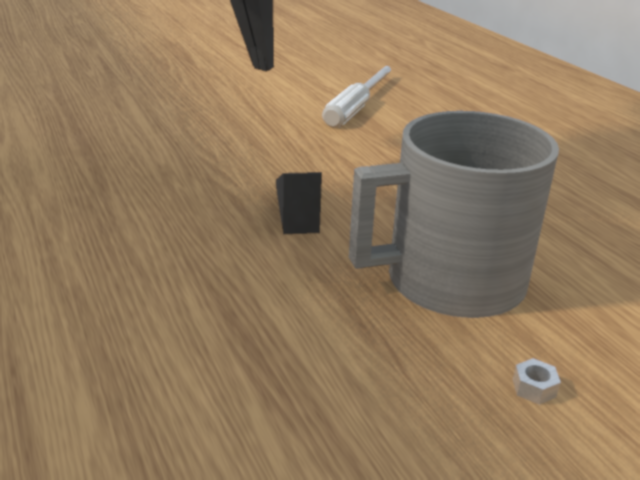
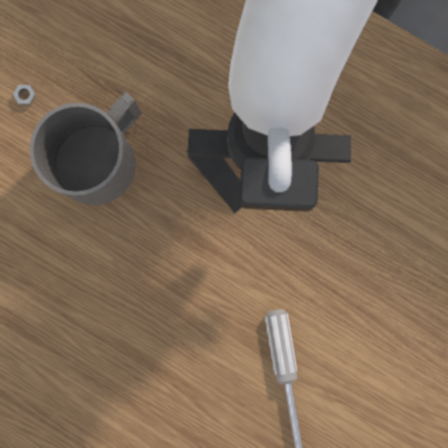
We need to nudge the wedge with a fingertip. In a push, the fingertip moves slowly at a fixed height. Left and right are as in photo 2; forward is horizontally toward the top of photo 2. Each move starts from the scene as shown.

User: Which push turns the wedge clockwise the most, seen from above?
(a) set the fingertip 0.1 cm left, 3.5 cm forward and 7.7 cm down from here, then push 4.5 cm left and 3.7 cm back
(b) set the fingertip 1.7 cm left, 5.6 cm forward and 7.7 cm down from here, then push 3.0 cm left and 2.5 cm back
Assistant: (a)

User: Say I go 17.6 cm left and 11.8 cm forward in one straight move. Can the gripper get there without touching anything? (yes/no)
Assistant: yes

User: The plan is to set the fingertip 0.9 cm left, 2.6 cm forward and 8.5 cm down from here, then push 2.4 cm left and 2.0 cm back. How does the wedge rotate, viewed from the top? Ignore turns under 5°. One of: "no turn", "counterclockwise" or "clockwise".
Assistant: clockwise

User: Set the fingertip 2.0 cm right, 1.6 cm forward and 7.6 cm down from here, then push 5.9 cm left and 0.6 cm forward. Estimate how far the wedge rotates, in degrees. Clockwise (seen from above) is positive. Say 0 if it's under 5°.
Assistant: 9

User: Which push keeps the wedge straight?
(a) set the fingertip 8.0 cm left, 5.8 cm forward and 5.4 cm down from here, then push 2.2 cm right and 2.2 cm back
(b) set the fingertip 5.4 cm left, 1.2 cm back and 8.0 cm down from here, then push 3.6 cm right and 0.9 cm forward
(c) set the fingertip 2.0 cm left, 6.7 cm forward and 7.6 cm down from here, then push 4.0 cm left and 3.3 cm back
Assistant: (a)

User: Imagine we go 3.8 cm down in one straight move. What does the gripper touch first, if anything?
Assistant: Nothing

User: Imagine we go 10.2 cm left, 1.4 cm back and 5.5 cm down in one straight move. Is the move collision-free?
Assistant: Yes.
